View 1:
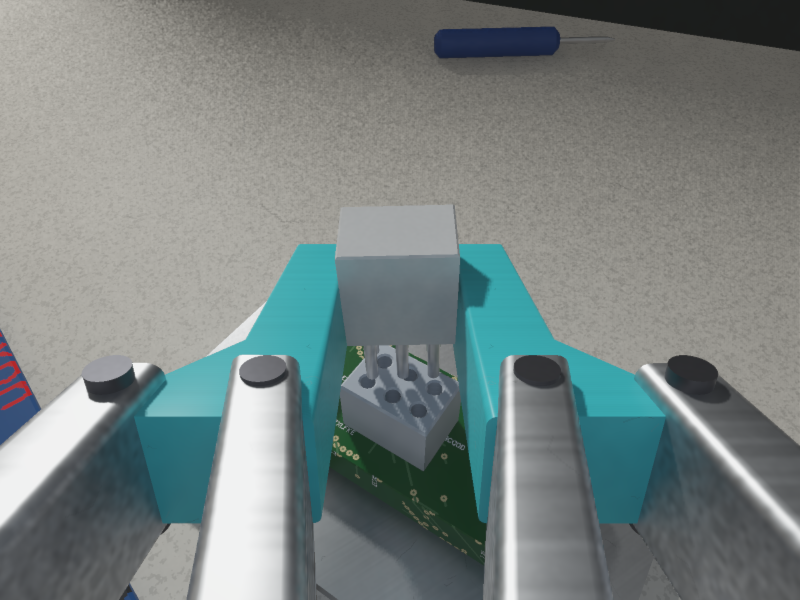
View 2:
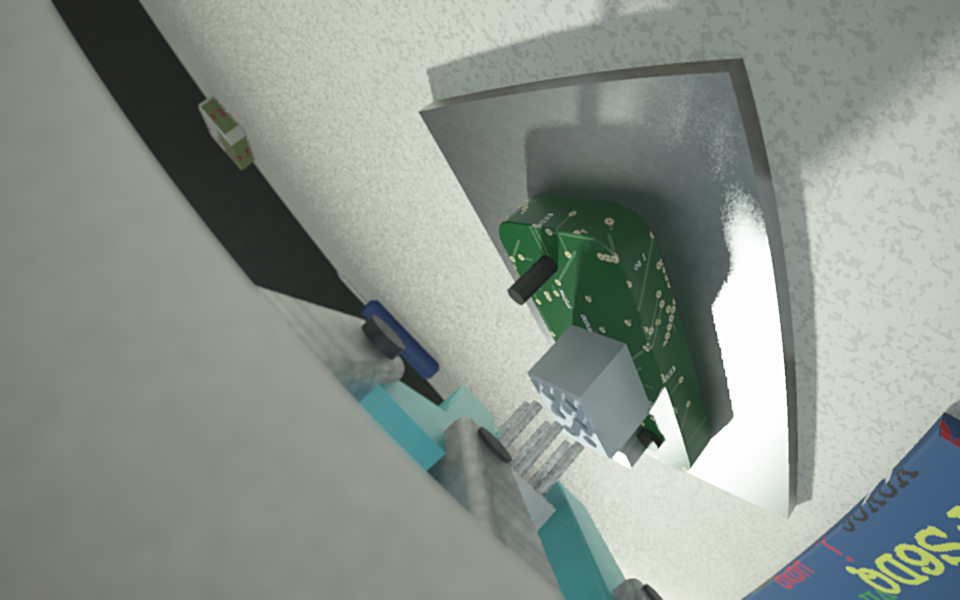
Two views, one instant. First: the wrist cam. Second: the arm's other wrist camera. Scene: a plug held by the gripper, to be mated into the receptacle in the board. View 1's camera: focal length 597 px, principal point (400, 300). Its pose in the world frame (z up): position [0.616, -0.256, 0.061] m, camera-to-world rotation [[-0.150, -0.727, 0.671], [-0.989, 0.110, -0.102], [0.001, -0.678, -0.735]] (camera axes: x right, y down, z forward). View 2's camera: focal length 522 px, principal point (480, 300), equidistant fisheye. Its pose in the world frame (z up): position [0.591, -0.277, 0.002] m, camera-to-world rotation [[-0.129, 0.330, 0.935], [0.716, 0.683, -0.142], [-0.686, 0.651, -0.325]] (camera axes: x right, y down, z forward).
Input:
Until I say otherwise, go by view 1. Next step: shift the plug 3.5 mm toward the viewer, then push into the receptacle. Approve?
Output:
No. Roll the plug 33° clockwise, as seen from its back end. Then make that move, and slide it straight in.
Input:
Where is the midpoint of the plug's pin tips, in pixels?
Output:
(402, 362)
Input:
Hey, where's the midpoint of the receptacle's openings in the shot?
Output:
(401, 384)
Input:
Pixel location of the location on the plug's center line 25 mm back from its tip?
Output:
(398, 251)
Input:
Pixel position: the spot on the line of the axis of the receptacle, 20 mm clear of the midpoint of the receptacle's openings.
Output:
(401, 304)
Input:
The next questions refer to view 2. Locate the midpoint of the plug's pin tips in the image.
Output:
(554, 424)
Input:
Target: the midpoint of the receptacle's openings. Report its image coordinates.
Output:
(569, 418)
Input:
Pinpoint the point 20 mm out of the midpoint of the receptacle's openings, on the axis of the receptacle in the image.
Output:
(486, 508)
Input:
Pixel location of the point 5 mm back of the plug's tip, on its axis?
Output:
(535, 446)
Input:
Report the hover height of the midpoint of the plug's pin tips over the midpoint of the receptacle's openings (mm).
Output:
1.6 mm
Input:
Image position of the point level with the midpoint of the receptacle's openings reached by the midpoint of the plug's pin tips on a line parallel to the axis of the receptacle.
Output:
(560, 417)
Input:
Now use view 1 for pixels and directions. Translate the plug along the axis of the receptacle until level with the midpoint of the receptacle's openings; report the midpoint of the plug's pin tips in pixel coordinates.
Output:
(402, 367)
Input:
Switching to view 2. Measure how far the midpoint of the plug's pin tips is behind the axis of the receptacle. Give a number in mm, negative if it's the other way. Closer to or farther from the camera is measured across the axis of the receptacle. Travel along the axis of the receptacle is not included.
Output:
3.3
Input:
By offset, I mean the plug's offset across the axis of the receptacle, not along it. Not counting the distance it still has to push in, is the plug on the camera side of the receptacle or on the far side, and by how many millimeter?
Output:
On the far side, 3.3 mm.
